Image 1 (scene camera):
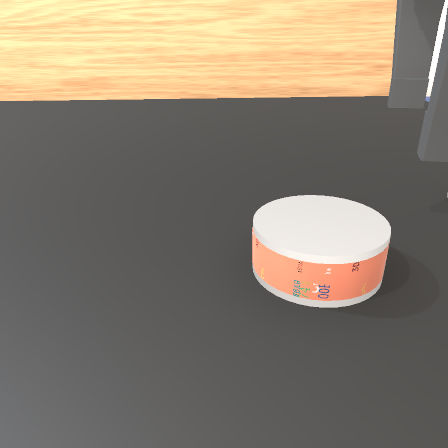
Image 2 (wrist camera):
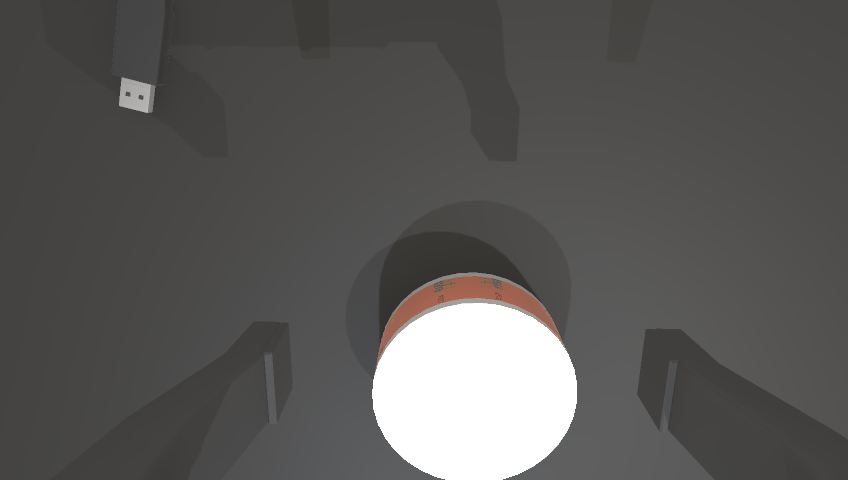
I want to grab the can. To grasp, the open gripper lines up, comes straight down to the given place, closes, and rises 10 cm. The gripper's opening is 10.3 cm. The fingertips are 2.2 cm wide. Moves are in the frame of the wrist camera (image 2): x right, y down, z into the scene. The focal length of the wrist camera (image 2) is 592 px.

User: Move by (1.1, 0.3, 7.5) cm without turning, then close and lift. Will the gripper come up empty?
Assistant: No
